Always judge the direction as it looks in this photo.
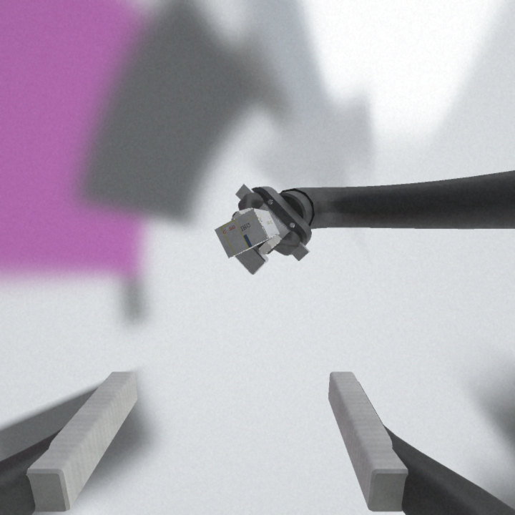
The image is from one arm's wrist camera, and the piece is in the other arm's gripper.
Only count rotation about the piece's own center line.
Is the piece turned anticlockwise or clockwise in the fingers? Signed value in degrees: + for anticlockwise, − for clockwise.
-17
